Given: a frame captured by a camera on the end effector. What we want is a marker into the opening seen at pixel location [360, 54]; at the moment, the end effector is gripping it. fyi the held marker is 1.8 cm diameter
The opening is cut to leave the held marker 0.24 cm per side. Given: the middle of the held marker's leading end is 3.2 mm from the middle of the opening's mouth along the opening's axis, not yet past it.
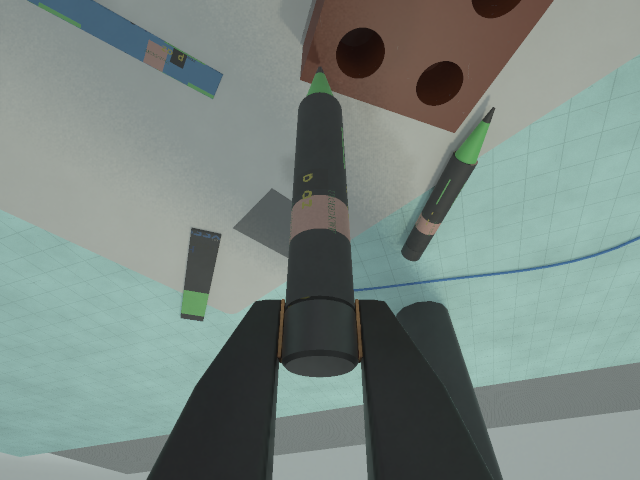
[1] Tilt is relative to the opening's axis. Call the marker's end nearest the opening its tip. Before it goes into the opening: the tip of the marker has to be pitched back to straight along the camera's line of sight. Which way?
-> Away from the lens

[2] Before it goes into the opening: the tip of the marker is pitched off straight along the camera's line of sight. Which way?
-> Toward the lens

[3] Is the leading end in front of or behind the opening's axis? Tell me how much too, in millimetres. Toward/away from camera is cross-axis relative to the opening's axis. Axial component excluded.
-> 2.6 mm behind

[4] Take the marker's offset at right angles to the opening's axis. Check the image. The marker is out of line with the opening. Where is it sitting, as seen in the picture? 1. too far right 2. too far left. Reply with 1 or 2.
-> 2

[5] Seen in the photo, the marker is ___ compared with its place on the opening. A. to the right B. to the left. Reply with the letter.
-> B

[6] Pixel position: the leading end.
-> [319, 68]

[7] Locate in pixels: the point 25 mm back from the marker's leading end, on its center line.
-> [319, 97]

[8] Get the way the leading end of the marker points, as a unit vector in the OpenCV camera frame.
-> [0.00, -0.80, 0.60]

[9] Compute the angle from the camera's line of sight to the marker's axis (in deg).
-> 27

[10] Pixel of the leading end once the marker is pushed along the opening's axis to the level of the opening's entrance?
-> [320, 65]

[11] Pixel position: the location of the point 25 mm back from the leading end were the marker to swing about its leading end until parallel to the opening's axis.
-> [319, 95]
